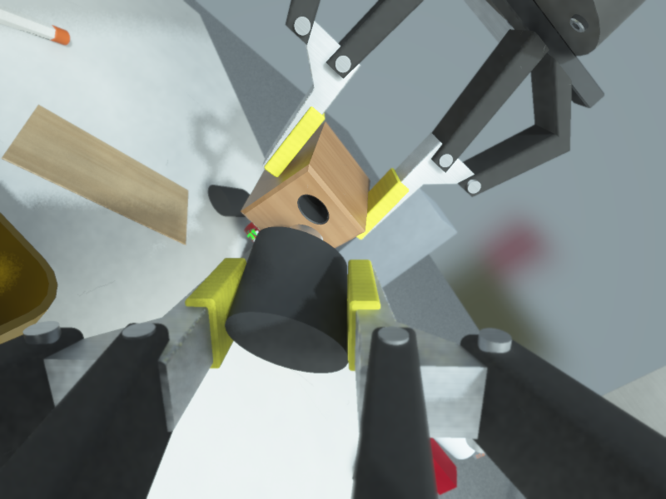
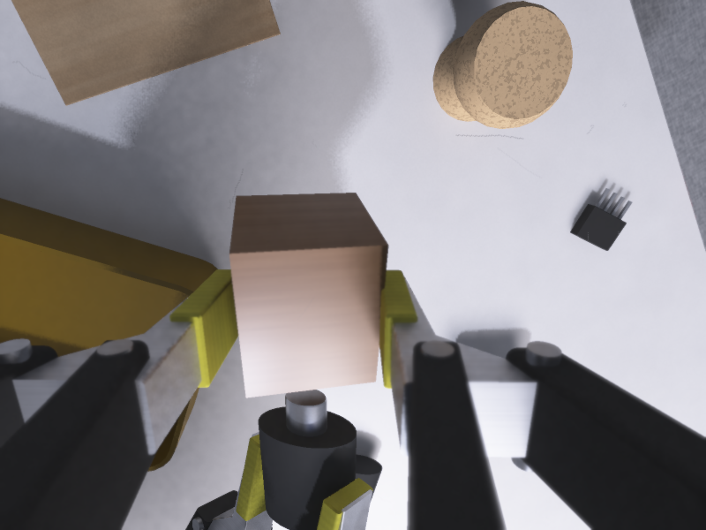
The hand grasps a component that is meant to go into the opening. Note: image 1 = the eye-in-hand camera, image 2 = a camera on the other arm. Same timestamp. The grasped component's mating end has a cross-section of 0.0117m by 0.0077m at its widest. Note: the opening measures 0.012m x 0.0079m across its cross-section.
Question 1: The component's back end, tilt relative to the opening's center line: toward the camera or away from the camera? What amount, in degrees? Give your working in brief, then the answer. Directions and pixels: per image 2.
Leading end at (305, 396)
30 mm back along its center line: (308, 477)
If it were straight, that would be at (307, 466)
The difference has a component of 11.0 px toward the camera
At about 3.05 px/mm, that's 11.0 / 3.05 = 3.6 mm
Its back end leans asin(3.6 / 30) = 7° that way, so its leading end points away from the camera
Final answer: Toward, 7°
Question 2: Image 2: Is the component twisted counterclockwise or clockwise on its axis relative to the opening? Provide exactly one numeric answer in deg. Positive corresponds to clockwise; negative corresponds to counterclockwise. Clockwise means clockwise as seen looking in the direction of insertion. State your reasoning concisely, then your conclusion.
Across its leading end, its midline runs from (286, 393) to (325, 399)
Matched to the opening, that would run from (285, 398) to (325, 393)
So it's rolled about 24° counterclockwise
Final answer: -24
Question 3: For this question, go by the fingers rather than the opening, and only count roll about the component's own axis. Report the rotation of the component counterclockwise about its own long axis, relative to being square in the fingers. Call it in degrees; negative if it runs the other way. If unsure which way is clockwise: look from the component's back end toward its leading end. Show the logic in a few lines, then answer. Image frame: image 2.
Across its leading end, its midline runs from (286, 393) to (325, 399)
Square in the fingers, that would run from (292, 387) to (320, 405)
So it's rolled about 28° clockwise
Final answer: -28
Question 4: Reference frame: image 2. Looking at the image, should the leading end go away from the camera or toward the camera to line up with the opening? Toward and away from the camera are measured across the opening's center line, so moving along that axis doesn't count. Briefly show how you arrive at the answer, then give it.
Image 2: leading end at (305, 396), opening at (300, 368)
Image 1: leading end at (305, 235), opening at (313, 209)
Let g be the gap along the axis, d the offset away from image 2's camera, and s the offset to the right in image 2
s ≈ 1.2 mm
In image 2 it looks 7.4 mm out along the axis: 0.73 g - 0.68 d + 0.01 s = 7.4
In image 1 it looks 8.4 mm out along the axis: 0.56 g + 0.71 d + 0.44 s = 8.4
Solving: g = 11.8 mm, d = 1.8 mm
Final answer: Toward
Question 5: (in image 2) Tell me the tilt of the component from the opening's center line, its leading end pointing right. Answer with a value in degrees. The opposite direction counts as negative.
-1
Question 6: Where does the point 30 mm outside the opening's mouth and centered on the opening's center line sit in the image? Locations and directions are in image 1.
(295, 269)
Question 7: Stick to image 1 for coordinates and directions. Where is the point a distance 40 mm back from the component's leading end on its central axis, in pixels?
(290, 329)
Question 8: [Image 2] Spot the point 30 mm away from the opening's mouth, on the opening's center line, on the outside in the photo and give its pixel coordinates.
(302, 446)
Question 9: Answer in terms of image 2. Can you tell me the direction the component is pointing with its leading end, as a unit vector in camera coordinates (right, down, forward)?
[0.02, -0.93, -0.38]
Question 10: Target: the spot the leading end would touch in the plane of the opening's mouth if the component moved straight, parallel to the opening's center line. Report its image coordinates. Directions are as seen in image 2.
(305, 363)
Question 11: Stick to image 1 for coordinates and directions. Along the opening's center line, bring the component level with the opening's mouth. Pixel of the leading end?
(311, 215)
